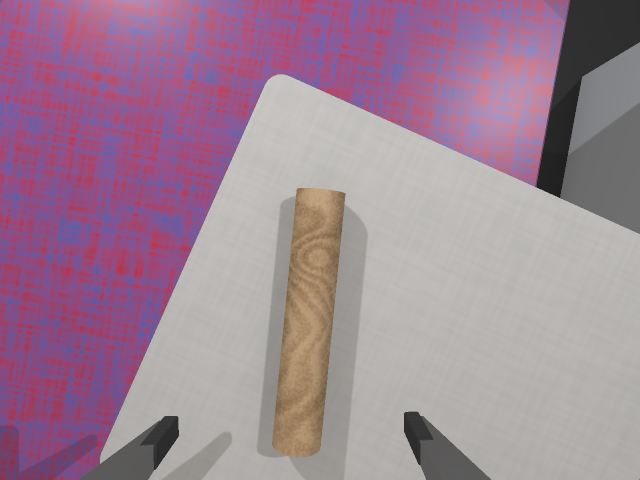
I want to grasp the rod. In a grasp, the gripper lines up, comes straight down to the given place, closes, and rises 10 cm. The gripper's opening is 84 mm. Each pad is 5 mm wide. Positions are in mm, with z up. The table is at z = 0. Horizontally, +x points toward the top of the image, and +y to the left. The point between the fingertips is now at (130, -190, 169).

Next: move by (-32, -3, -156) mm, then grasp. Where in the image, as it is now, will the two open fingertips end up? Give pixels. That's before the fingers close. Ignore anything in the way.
(252, 373) and (364, 371)

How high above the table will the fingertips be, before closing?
13 mm

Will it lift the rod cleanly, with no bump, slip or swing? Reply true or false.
true

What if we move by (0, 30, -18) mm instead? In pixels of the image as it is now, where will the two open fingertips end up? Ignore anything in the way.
(119, 407) and (321, 403)

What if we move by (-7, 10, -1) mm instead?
(154, 443) and (377, 439)

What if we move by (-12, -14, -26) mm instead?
(230, 426) and (423, 423)

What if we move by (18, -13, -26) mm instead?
(229, 358) and (422, 354)
